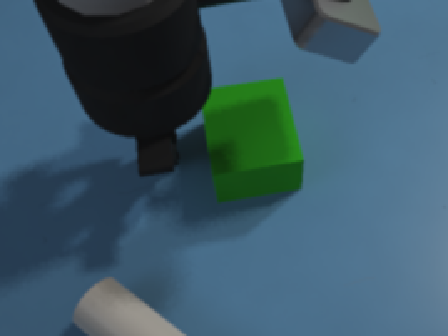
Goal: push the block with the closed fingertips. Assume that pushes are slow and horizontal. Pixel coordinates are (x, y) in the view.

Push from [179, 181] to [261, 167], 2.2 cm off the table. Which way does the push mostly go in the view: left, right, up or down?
right

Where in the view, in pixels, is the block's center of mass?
[250, 139]

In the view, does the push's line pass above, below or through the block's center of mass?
Below it

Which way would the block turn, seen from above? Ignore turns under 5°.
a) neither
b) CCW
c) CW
b
